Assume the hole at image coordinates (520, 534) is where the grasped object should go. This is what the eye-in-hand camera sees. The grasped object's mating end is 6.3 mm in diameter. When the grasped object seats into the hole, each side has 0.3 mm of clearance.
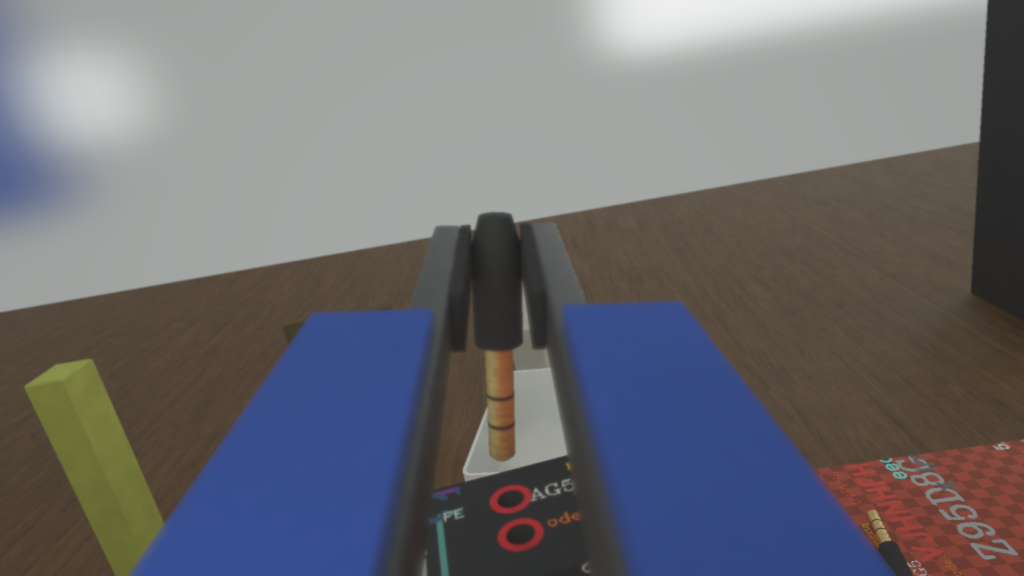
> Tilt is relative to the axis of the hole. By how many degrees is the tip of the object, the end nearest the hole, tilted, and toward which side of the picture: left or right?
9° to the left

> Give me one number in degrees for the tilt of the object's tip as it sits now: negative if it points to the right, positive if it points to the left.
+9°

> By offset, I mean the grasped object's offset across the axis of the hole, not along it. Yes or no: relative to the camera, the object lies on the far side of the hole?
Yes

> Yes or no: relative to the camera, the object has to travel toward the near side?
Yes
